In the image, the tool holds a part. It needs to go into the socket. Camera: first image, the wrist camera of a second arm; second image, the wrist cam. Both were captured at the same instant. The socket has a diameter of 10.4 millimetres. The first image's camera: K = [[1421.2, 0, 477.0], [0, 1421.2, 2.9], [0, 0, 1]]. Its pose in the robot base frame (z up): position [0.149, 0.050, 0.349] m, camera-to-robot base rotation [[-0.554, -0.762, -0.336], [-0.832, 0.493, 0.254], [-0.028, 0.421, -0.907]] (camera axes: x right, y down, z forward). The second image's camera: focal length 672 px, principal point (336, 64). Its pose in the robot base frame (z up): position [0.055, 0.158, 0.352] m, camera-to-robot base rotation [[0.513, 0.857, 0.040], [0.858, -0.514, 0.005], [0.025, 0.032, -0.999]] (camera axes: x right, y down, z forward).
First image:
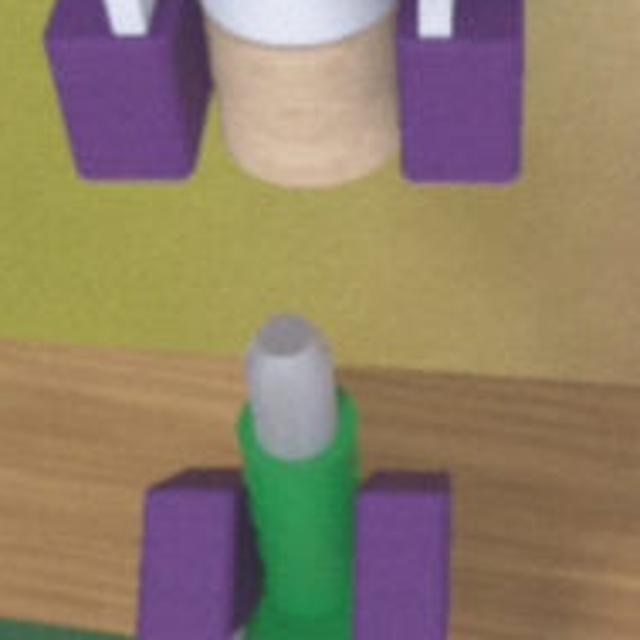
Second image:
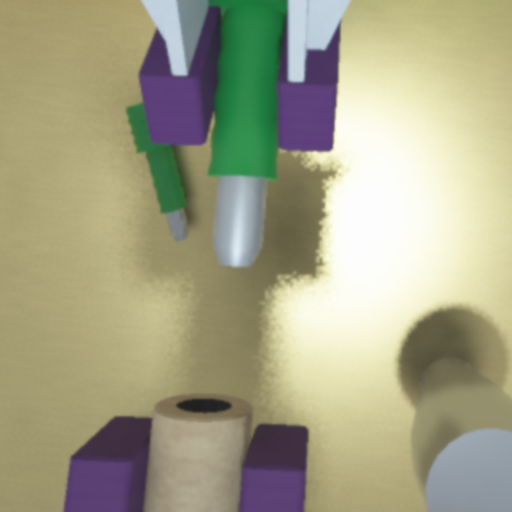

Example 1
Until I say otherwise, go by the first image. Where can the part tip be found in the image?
(284, 335)
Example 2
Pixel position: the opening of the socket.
(315, 120)
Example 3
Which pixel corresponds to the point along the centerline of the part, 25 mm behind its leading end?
(302, 466)
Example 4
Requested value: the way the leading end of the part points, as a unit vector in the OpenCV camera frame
[0.00, -0.77, -0.64]
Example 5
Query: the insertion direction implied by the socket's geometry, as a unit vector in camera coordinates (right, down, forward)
[0.01, -0.77, -0.64]
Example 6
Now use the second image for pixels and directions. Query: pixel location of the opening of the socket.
(204, 405)
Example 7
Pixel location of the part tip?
(235, 265)
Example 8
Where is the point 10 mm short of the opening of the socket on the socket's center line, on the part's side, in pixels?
(209, 348)
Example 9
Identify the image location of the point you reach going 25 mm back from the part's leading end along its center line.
(246, 132)
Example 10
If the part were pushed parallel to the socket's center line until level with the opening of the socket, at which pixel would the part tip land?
(223, 415)
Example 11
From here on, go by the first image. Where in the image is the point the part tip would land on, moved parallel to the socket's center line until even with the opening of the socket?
(262, 166)
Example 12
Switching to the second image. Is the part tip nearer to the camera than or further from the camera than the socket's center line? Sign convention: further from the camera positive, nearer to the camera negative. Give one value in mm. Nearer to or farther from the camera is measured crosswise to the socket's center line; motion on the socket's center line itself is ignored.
-7
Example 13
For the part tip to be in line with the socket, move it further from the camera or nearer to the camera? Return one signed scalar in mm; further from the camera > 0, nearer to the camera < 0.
7
